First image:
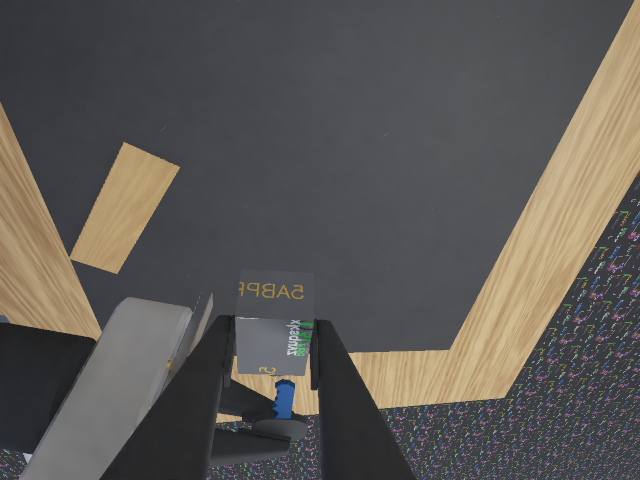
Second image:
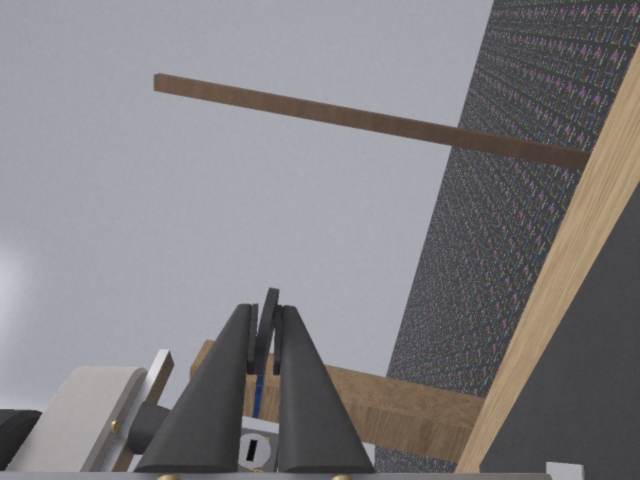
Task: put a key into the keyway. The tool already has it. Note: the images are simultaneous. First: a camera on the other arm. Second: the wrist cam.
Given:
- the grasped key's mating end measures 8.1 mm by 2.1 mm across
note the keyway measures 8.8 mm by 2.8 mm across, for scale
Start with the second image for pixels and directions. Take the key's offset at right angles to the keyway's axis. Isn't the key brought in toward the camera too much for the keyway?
No

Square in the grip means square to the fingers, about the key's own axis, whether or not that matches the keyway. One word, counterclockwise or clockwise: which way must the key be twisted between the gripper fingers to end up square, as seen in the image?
counterclockwise

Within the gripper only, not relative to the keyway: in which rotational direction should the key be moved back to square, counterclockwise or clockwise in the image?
Counterclockwise

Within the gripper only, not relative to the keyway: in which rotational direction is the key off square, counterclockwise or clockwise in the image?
Clockwise
